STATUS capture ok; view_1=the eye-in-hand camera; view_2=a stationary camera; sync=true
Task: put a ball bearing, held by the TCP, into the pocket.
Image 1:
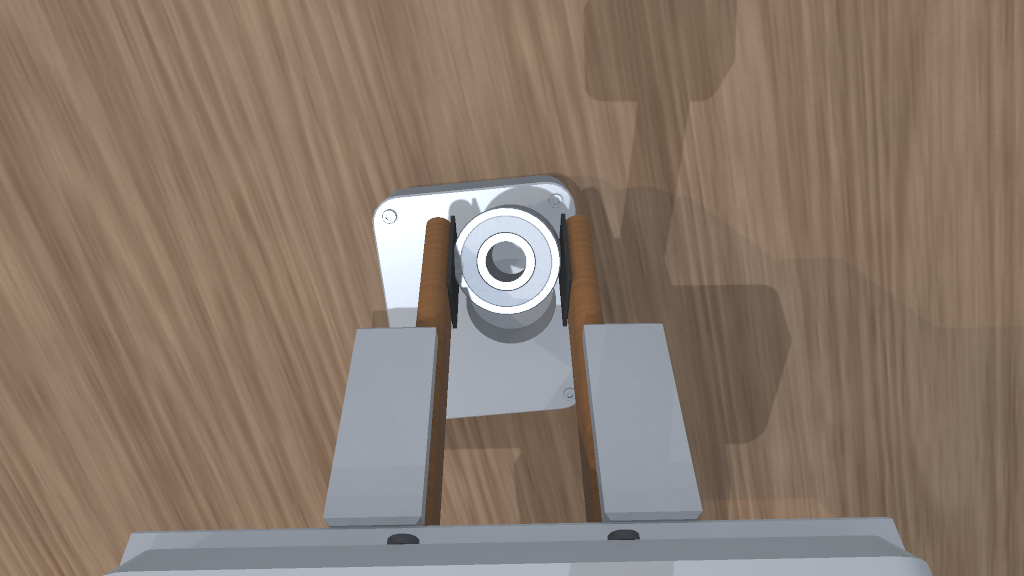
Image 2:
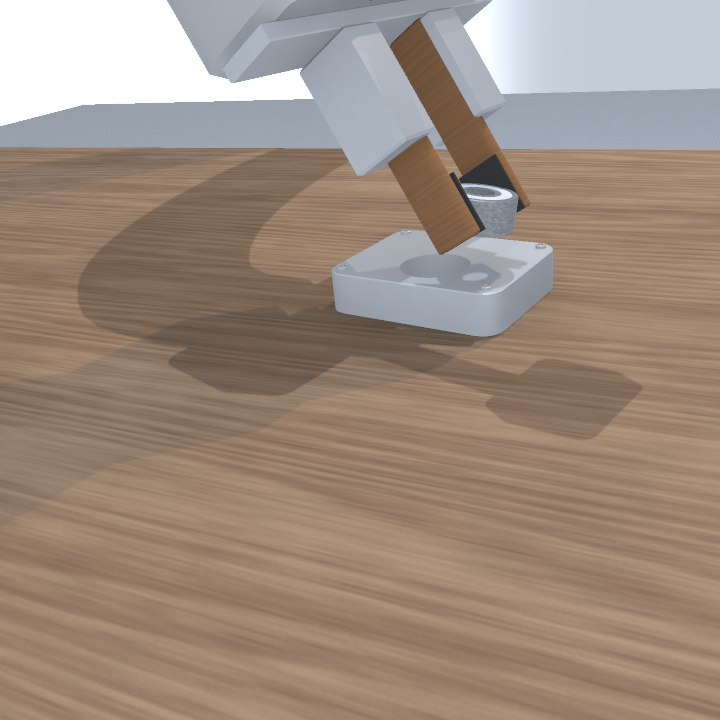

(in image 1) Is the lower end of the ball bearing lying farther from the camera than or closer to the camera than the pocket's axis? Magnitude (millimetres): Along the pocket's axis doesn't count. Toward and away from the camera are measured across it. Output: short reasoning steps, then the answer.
Image 1: leading end at (511, 255), pocket at (511, 301)
Image 2: leading end at (476, 226), pocket at (434, 265)
Let g be the gap along the axis, d the offset away from image 1's camera, and s the offset to the right in image 1
s ≈ 0.3 mm
In image 1 it looks -12.4 mm out along the axis: 0.32 g + 0.95 d = -12.4
In image 2 it looks 12.8 mm out along the axis: 0.94 g + 0.18 d - 0.27 s = 12.8
Solving: g = 17.3 mm, d = -18.9 mm
Answer: closer, 18.9 mm

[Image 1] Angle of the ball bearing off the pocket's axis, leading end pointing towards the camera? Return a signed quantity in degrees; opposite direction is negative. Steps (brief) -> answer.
Leading end at (511, 255)
10 mm back along its center line: (507, 260)
If it were straight, that would be at (511, 264)
The difference has a component of 4.6 px closer to the camera
At about 3.88 px/mm, that's 4.6 / 3.88 = 1.2 mm
Its back end leans asin(1.2 / 10) = 7° that way, so its leading end points farther from the camera
Answer: -7
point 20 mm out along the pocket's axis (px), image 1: (511, 325)
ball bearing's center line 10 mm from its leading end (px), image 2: (479, 199)
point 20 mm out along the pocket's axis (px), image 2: (432, 214)
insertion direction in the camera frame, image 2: [0.09, 0.90, 0.44]
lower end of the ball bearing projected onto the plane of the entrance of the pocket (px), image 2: (477, 272)
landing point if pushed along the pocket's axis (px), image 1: (510, 240)

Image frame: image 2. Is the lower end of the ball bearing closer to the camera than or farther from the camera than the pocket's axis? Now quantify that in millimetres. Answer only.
closer, 10.5 mm

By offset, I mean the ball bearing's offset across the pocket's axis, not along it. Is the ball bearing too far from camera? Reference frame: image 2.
No

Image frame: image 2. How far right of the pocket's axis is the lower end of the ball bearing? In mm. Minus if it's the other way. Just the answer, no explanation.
15.7

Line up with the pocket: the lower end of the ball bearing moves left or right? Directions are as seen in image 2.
left
